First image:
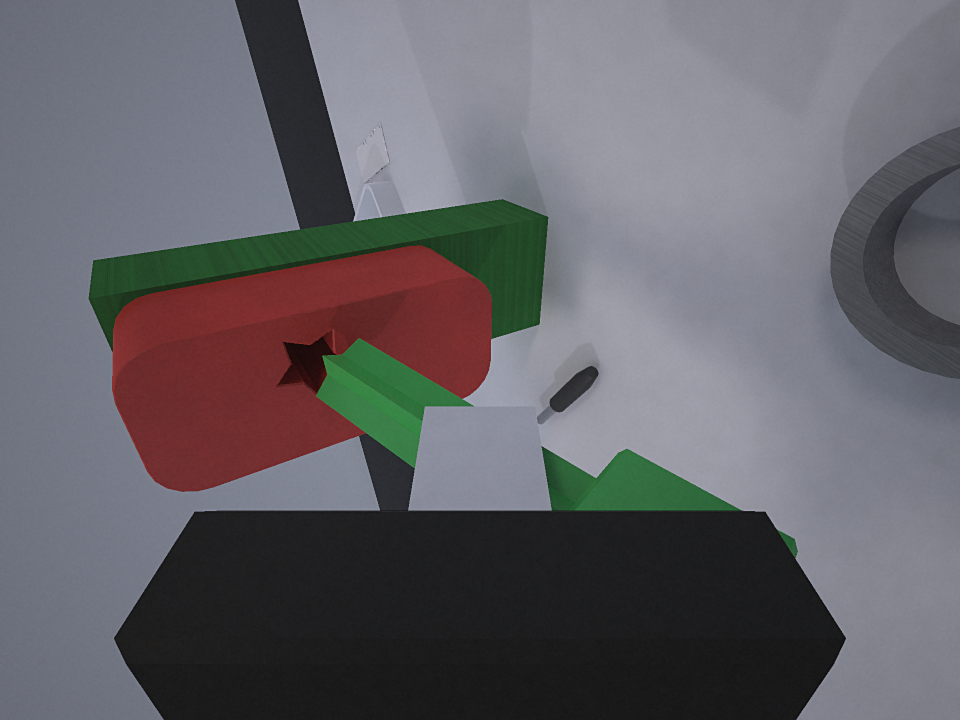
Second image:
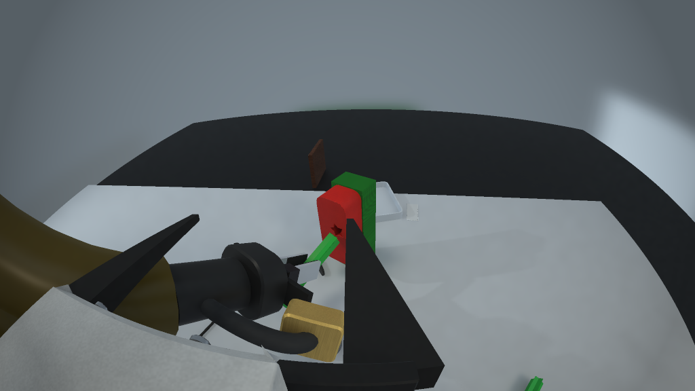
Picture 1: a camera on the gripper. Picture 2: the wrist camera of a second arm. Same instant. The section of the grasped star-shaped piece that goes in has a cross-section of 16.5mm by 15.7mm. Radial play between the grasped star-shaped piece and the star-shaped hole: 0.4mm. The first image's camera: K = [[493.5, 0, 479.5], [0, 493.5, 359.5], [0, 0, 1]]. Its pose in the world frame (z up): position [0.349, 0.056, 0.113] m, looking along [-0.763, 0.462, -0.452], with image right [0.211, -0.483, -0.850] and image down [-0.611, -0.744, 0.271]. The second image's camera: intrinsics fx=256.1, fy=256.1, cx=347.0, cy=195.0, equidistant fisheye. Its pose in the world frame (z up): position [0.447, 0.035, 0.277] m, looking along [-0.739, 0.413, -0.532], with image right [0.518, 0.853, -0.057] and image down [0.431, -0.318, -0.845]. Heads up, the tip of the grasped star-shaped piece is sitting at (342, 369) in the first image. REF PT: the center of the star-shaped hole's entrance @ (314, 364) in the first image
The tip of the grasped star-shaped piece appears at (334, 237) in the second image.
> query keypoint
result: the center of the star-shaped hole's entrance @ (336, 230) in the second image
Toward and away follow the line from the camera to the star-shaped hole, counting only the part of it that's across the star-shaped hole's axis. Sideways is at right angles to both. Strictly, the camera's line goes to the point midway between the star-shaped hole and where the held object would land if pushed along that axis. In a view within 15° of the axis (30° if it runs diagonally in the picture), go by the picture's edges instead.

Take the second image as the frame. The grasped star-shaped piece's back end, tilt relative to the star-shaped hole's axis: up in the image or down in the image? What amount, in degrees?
8 degrees down
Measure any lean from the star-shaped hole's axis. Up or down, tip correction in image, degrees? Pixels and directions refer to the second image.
Down 8°
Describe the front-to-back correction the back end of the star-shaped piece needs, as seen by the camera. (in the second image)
Leaning toward the camera
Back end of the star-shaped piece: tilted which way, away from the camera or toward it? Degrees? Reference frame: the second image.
Away from the camera, 17°
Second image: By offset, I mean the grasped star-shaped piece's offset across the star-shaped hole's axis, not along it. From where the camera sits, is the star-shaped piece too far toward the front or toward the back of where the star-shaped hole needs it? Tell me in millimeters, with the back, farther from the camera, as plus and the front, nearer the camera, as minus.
+3.9 mm
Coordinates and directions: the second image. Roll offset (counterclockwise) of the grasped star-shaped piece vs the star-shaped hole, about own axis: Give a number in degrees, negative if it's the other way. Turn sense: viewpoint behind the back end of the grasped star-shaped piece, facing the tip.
0
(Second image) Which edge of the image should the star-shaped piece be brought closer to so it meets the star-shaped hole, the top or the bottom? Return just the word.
top
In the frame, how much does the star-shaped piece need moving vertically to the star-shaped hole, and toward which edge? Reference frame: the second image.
3.1 mm, toward the top edge
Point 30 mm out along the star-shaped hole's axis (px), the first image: (357, 434)
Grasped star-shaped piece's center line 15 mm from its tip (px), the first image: (384, 397)
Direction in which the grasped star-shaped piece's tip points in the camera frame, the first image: [-0.77, -0.40, 0.50]
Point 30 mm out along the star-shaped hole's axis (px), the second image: (319, 246)
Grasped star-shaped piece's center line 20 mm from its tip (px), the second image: (322, 250)
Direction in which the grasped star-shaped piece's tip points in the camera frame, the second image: [0.60, -0.68, 0.42]
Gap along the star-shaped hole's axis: 5.7 mm
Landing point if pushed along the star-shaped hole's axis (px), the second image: (337, 234)
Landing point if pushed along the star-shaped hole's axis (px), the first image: (334, 359)
